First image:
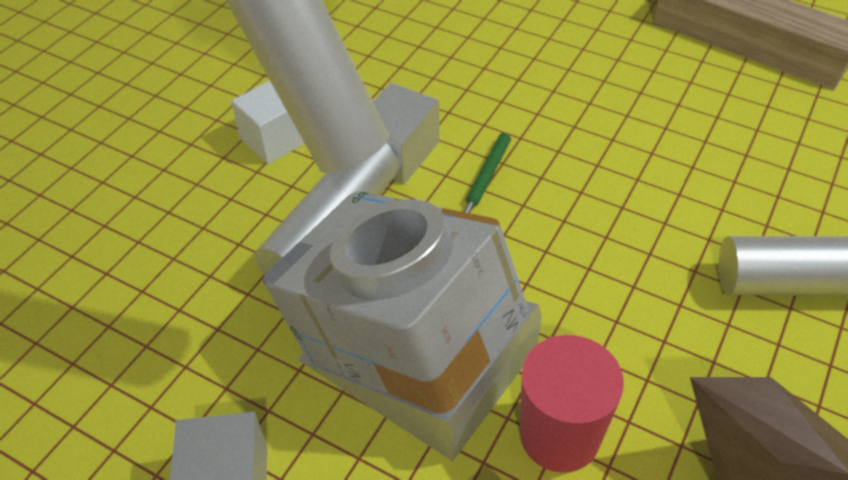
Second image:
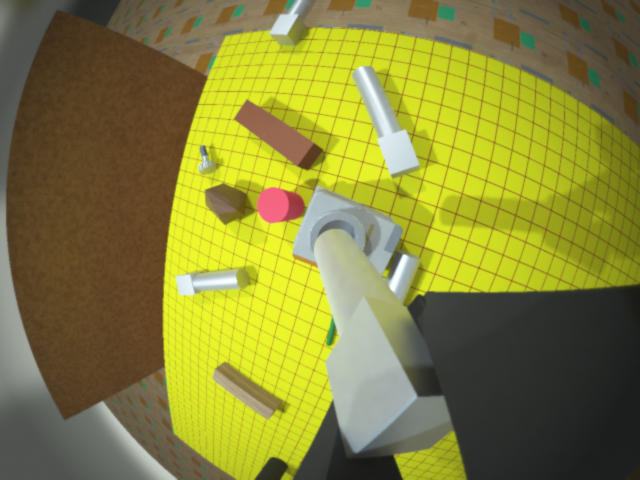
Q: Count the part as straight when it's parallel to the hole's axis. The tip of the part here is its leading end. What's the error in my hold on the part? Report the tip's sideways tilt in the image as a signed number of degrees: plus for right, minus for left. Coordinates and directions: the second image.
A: -8°
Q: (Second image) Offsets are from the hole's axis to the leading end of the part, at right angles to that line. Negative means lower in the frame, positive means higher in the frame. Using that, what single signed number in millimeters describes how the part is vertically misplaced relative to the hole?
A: +4 mm
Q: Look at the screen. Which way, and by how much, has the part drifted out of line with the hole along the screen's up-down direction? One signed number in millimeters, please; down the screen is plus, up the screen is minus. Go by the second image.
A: -4 mm
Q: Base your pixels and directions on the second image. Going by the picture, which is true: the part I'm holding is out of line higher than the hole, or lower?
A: higher
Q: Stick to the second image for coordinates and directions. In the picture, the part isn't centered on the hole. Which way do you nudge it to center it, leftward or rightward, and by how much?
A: Rightward, 4 mm
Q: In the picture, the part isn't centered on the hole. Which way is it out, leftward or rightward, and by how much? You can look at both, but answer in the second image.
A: Leftward, 4 mm
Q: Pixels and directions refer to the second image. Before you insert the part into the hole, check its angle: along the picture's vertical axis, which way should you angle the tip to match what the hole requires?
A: Down
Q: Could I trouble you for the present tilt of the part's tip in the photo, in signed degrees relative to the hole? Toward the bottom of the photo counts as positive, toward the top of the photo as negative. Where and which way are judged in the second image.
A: -5°
